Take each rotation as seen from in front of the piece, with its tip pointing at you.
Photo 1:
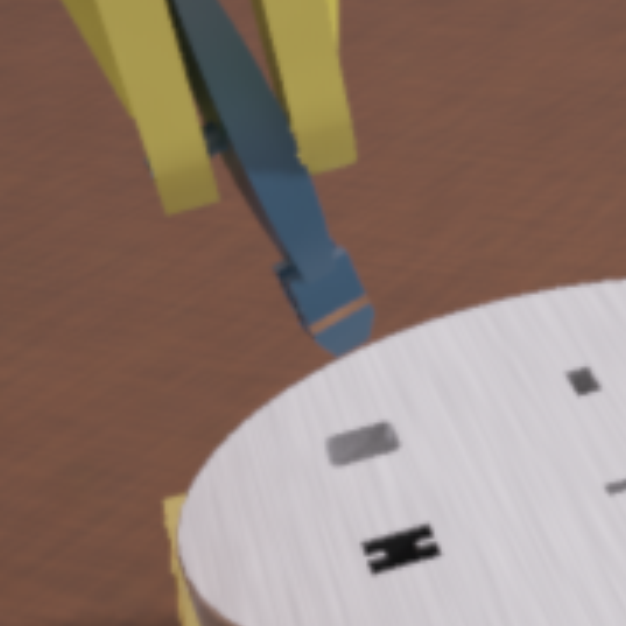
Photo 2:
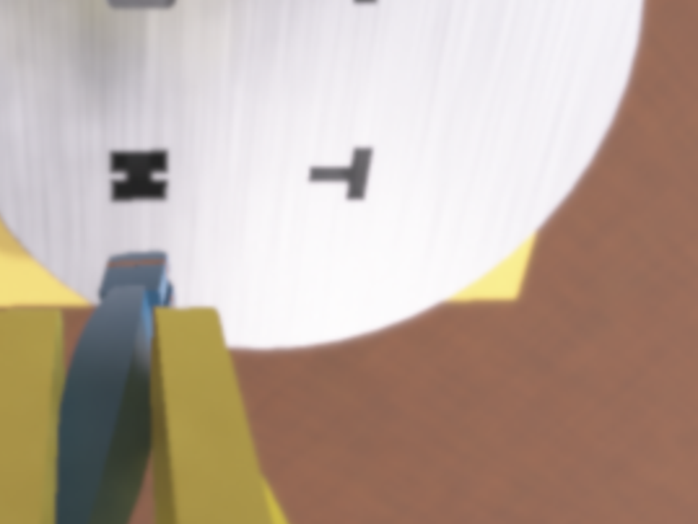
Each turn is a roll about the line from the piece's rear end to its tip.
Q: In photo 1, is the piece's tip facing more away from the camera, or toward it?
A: away
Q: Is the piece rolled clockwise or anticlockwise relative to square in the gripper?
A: clockwise
